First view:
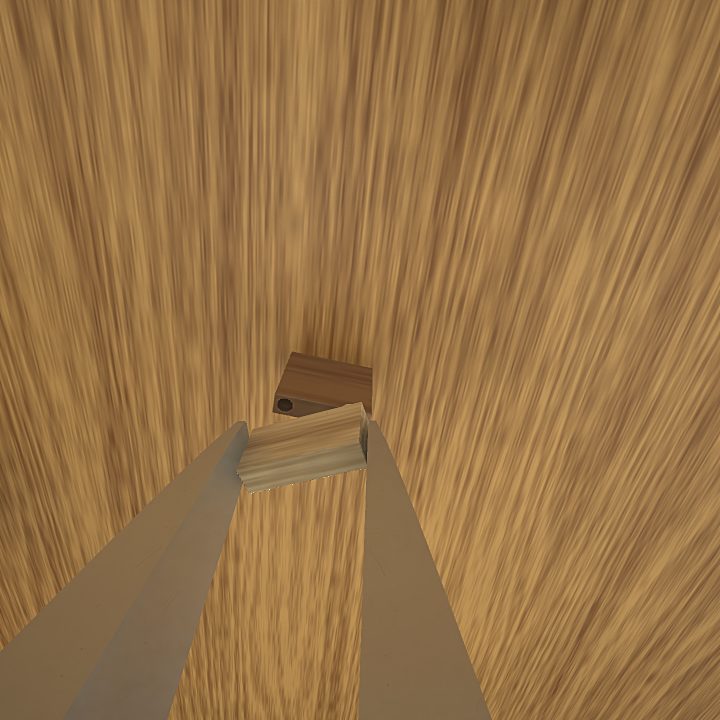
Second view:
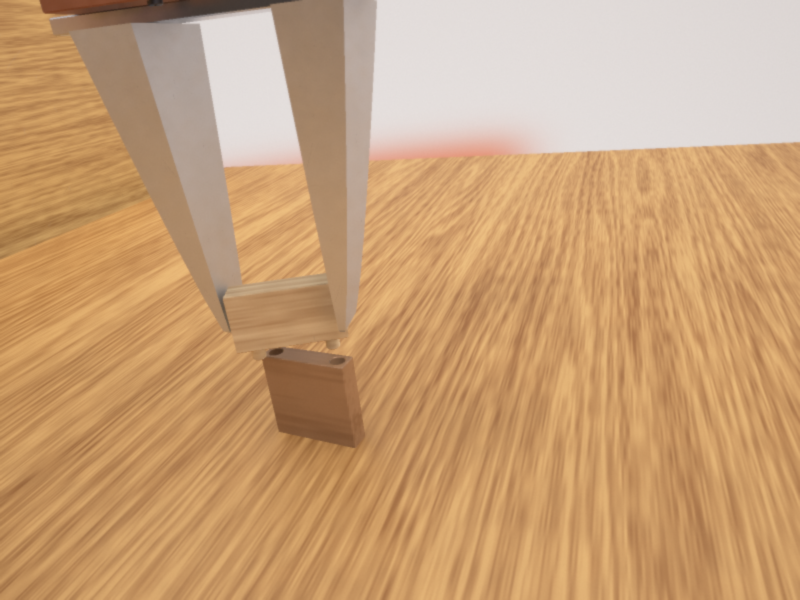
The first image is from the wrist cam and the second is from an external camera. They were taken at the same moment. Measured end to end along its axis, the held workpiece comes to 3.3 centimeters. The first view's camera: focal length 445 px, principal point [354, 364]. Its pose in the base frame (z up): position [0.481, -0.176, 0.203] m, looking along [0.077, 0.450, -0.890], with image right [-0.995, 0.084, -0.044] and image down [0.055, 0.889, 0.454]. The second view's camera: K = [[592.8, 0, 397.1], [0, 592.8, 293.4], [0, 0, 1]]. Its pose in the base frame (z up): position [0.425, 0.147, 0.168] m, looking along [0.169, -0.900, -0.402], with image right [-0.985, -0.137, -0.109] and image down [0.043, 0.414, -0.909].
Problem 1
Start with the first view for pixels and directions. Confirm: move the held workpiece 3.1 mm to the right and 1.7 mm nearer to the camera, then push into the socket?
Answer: Not yet. Turn the held workpiece 30.0° clockwise, as seen from its rear end. Then make that move, and guide it straight in.

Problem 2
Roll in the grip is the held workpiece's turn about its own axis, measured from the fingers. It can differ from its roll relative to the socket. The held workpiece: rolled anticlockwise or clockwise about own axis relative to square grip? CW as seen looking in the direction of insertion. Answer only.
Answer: Anticlockwise

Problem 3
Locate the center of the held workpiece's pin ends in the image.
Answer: [313, 418]

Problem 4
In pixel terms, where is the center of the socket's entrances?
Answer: [321, 413]

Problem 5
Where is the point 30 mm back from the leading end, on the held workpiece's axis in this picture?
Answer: [302, 464]

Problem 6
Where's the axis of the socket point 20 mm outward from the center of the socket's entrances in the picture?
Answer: [316, 441]

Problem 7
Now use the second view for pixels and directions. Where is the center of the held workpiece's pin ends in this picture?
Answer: [296, 352]

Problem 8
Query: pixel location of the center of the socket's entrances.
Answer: [305, 355]

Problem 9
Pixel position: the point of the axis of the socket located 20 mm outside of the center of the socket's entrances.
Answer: [297, 315]

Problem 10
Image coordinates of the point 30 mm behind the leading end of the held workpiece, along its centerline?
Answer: [283, 290]

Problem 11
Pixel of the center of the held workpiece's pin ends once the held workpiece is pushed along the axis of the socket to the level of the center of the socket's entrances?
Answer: [297, 357]

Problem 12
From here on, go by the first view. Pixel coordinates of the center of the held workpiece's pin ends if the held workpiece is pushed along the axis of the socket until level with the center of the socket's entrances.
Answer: [313, 415]
